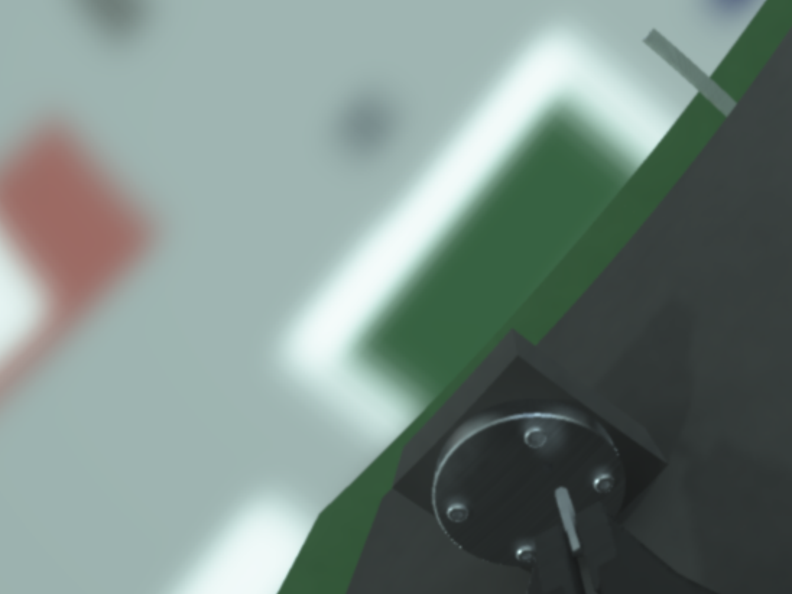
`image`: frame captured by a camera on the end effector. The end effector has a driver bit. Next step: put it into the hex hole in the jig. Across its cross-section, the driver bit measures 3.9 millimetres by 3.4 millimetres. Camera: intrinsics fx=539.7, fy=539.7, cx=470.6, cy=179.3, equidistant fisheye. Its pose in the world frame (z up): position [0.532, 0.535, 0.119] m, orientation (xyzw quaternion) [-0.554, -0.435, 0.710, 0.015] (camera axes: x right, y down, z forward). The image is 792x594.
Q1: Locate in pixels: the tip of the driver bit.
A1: [561, 492]

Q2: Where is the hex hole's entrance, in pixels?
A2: [547, 467]

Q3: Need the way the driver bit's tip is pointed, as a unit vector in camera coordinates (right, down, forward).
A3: [0.03, 0.12, 0.99]

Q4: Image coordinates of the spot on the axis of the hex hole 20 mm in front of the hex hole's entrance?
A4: [555, 501]

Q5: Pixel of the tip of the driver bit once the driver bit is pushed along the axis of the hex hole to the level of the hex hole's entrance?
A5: [555, 469]

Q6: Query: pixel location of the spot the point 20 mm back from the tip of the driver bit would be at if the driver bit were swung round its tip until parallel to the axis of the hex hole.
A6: [570, 530]

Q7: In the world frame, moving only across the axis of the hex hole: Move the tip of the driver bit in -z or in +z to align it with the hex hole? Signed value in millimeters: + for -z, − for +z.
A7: -2

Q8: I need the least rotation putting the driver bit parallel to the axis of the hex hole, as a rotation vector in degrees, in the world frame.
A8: [-3, 4, -6]

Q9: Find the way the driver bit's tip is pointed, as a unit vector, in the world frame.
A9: [-0.75, -0.66, -0.09]

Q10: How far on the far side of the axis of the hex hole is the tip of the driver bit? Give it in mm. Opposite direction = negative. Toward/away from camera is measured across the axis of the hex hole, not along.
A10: 1

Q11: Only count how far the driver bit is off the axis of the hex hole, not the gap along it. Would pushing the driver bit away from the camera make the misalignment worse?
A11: Yes

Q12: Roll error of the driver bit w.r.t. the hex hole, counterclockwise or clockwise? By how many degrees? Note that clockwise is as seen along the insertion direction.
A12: Hard to tell from this view: somewhere between 41° clockwise and 6° clockwise. A closer look or another angle would help.

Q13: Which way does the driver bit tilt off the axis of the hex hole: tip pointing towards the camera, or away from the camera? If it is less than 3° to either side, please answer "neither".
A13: away

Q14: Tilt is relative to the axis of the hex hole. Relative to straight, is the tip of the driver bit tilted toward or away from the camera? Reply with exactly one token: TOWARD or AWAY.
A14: AWAY

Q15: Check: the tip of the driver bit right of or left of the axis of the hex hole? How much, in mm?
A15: 2 mm right
